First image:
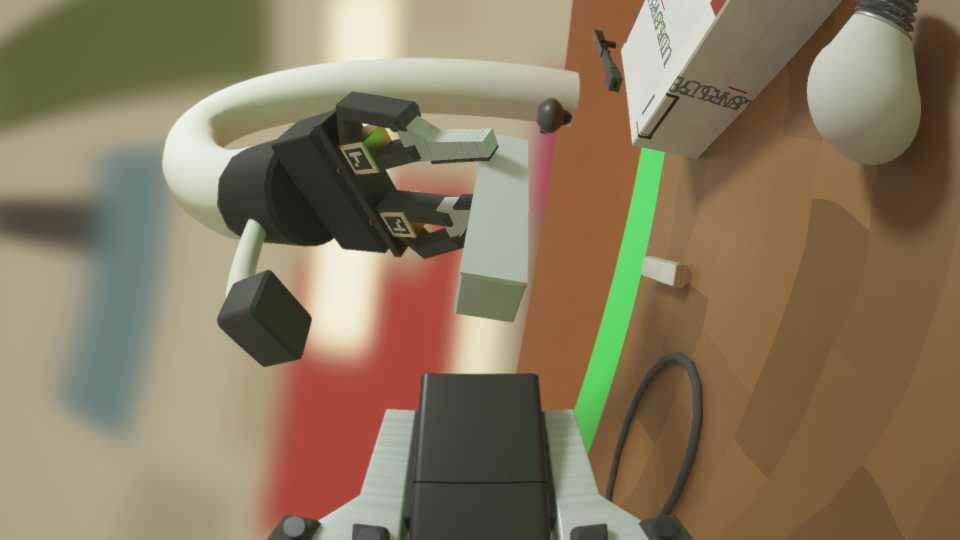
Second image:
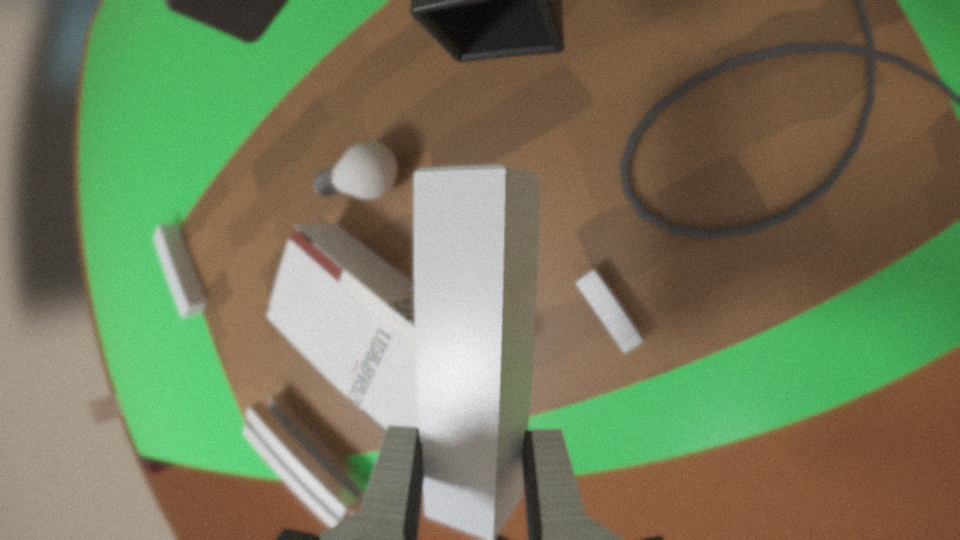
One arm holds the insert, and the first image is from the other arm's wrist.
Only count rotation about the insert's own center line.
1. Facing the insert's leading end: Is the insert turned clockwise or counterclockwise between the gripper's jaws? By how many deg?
27 degrees clockwise
